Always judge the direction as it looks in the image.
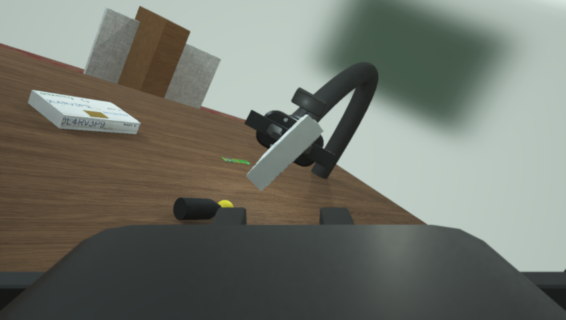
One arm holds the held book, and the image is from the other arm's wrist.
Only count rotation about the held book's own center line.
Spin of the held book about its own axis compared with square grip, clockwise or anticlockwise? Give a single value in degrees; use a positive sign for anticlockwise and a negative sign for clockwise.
-17
